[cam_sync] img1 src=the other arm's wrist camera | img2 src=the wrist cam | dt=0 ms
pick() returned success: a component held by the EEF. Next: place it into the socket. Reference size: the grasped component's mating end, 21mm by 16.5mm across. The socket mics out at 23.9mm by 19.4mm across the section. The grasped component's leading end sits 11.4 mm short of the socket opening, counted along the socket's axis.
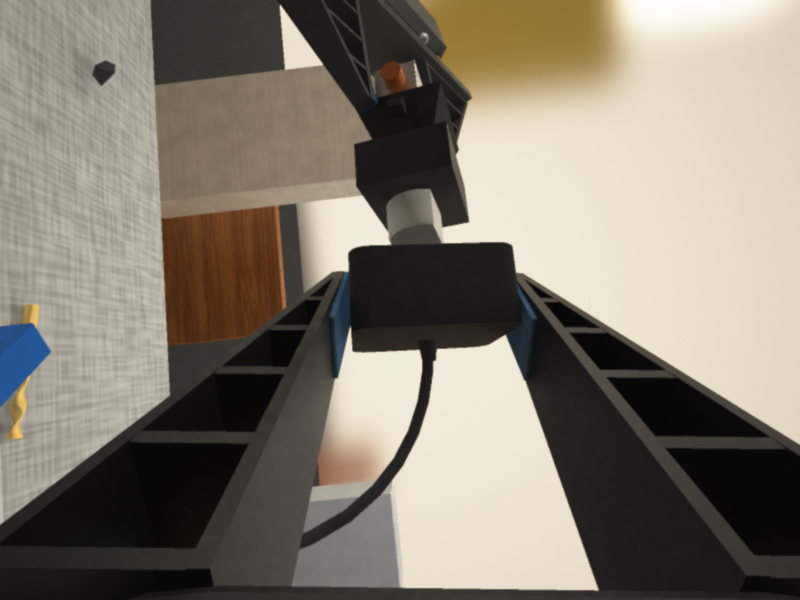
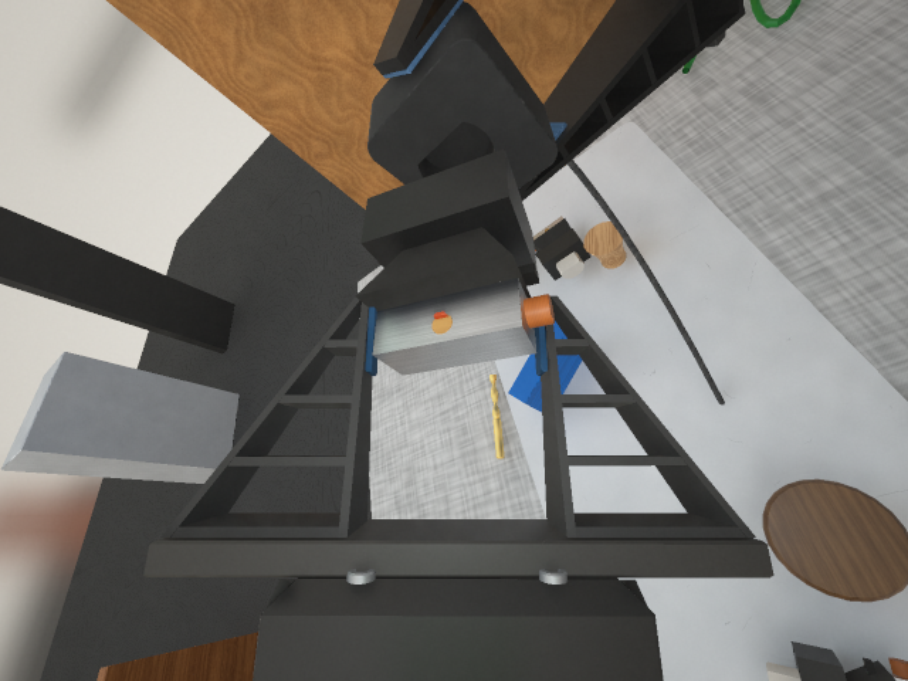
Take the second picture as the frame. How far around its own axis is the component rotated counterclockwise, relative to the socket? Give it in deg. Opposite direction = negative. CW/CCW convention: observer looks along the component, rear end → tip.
-20.3

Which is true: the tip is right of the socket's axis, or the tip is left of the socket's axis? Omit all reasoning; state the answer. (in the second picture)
left

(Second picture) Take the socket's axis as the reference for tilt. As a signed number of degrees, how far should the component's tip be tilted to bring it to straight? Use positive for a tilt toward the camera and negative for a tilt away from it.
-3.2°

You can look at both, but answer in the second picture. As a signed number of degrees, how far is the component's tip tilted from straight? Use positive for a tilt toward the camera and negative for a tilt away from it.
+3.2°
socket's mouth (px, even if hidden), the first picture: [422, 271]
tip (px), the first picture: [421, 239]
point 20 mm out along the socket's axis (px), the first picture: [417, 213]
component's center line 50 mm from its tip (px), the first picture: [408, 112]
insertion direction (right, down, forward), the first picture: [0.06, 0.97, -0.25]
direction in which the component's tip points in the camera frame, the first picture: [0.08, 0.94, -0.32]
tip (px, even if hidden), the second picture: [454, 185]
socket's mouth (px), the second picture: [456, 160]
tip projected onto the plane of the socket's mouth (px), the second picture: [452, 161]
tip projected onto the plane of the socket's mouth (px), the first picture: [423, 272]

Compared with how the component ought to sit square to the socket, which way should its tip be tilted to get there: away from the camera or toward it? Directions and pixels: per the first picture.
Away from the camera

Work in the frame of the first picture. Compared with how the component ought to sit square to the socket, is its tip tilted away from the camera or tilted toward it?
Toward it

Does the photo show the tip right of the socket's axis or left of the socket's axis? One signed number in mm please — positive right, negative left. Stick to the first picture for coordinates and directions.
0.5
